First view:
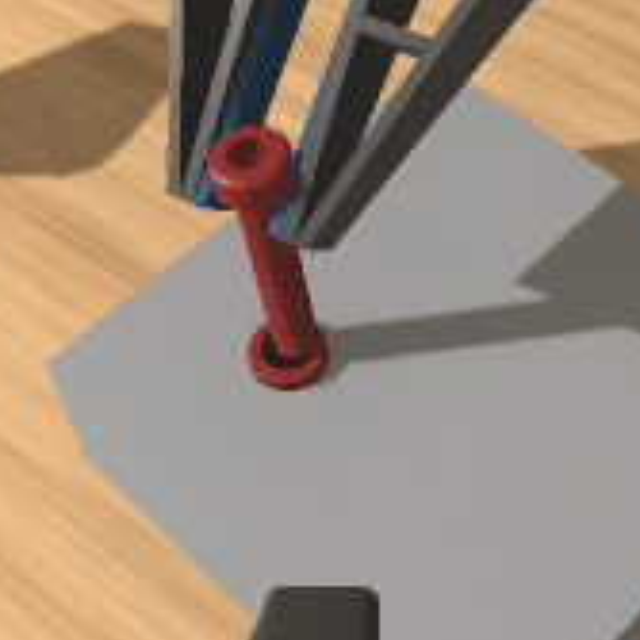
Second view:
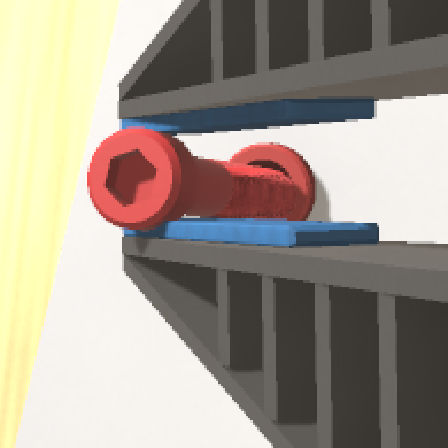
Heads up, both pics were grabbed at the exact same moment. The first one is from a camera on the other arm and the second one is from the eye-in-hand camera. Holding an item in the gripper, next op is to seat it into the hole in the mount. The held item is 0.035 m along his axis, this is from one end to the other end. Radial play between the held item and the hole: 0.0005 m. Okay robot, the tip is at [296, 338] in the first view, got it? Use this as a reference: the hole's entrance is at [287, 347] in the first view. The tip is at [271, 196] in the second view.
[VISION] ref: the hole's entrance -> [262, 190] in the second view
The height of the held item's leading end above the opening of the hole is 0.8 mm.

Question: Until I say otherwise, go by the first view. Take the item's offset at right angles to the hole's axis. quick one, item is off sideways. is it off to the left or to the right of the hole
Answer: to the right
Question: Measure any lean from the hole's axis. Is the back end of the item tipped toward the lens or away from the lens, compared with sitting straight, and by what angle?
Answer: Away from the lens, 2°
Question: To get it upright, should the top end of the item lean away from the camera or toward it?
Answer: toward
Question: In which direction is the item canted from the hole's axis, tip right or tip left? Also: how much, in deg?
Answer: right, 4°
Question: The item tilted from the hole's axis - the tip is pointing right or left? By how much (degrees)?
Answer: right, 4°
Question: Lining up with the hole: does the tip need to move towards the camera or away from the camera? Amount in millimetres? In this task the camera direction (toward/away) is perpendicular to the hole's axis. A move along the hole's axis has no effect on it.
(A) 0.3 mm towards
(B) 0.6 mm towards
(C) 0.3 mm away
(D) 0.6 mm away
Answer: B
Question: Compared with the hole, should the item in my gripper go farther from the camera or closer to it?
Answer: It should go closer to the camera.
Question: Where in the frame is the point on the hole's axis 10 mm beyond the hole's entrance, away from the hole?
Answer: [280, 302]
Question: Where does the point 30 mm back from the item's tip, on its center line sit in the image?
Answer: [255, 182]
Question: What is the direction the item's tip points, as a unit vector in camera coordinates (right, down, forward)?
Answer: [0.10, 0.58, 0.81]
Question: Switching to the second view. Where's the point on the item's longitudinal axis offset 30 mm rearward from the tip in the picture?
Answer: [152, 180]
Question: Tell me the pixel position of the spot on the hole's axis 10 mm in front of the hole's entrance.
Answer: [229, 192]
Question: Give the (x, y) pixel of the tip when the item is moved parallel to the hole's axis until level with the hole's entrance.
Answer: [274, 196]
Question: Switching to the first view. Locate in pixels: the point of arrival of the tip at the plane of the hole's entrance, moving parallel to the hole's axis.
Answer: [296, 342]
